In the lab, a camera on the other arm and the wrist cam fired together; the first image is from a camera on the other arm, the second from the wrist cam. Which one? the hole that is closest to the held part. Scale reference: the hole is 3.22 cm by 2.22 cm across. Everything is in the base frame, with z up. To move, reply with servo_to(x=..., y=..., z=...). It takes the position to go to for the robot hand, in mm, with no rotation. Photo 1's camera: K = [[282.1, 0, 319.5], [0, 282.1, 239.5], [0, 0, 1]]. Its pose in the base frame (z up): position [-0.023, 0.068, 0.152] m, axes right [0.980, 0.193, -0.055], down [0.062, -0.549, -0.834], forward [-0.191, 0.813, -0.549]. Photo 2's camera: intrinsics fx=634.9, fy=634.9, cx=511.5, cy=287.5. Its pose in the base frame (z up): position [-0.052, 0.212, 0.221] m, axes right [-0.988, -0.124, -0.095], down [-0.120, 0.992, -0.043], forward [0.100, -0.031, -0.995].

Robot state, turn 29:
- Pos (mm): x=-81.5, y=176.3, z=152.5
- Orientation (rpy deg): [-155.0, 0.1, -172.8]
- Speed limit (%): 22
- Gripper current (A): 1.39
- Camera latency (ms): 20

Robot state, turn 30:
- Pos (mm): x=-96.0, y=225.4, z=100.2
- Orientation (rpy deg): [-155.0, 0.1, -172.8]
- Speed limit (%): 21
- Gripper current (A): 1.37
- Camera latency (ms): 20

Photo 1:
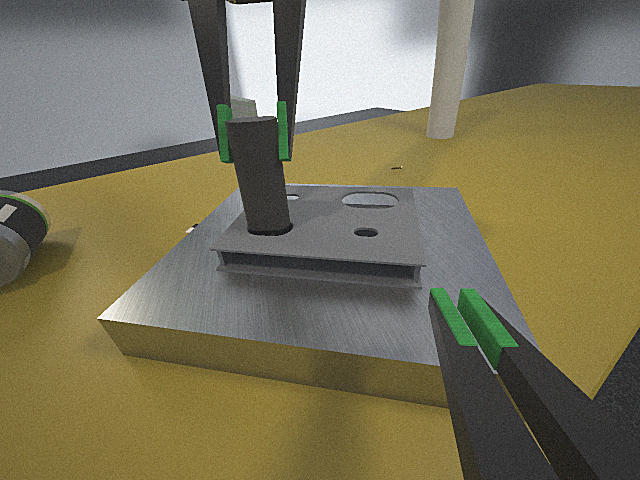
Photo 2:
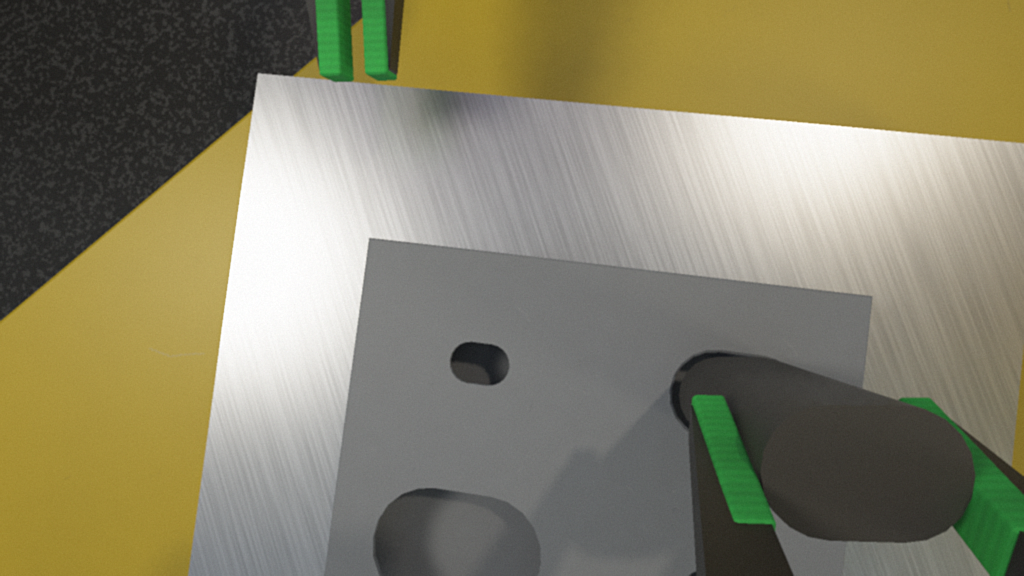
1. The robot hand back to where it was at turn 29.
servo_to(x=-81.5, y=176.3, z=152.5)
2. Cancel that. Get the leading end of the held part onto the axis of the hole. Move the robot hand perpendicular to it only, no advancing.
servo_to(x=-96.0, y=226.2, z=100.2)
